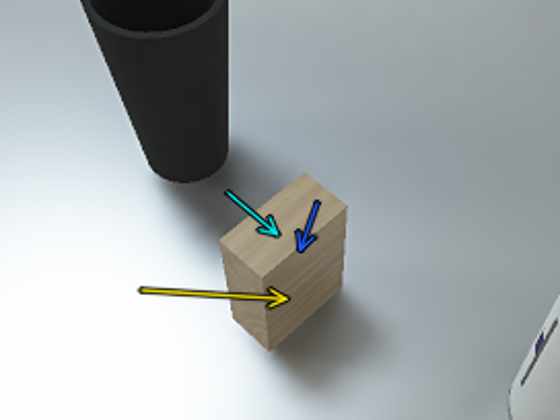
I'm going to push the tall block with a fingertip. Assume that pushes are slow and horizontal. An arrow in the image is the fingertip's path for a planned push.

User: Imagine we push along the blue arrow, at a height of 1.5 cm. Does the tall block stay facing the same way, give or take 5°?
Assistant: Yes
